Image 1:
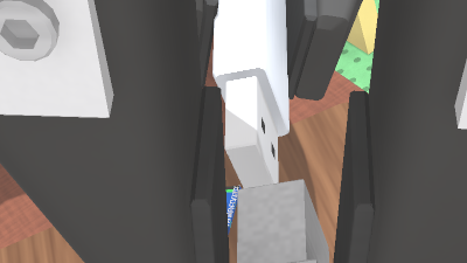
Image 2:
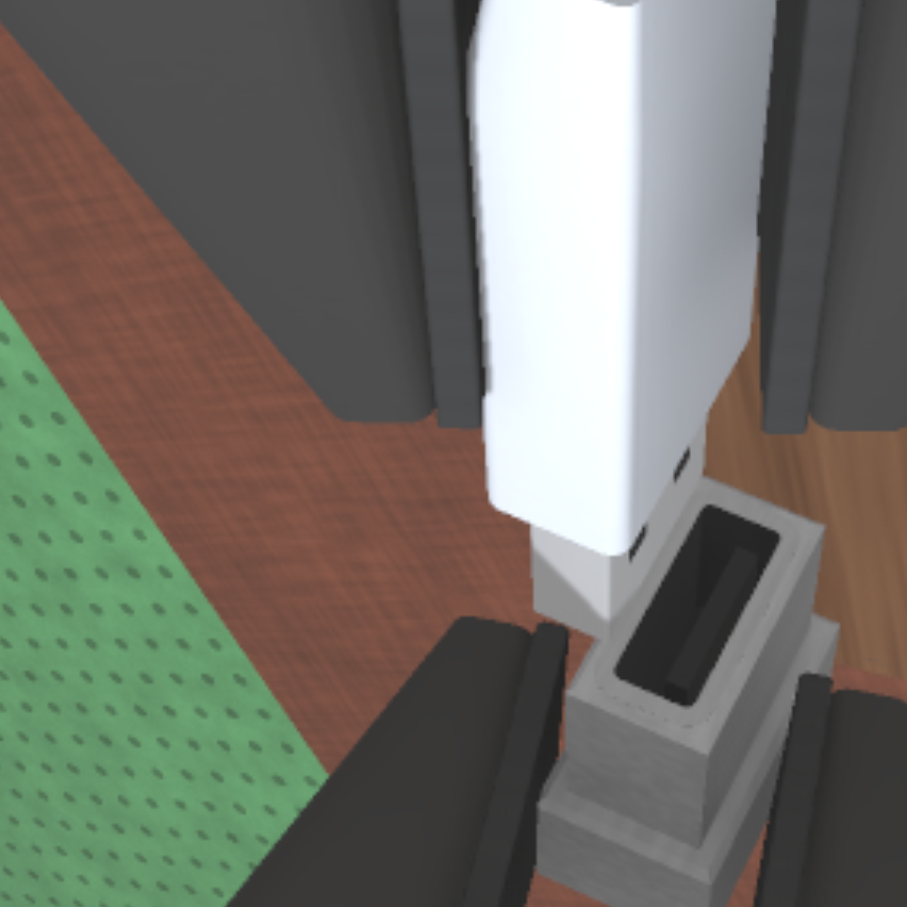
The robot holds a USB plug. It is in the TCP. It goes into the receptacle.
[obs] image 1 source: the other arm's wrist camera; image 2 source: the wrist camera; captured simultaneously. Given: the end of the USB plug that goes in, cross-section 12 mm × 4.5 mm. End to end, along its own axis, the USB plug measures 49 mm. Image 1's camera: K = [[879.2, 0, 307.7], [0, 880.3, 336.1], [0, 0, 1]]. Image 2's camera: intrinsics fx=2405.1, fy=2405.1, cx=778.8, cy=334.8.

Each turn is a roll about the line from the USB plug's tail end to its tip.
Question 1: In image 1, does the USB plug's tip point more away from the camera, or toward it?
Toward
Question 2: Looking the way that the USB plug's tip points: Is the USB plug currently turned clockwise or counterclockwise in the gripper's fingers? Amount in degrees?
Clockwise, 25 deg
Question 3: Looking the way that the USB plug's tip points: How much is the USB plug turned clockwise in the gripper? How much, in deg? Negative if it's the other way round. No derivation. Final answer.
25
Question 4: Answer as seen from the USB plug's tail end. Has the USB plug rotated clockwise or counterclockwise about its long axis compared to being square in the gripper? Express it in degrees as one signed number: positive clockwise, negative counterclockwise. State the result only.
25
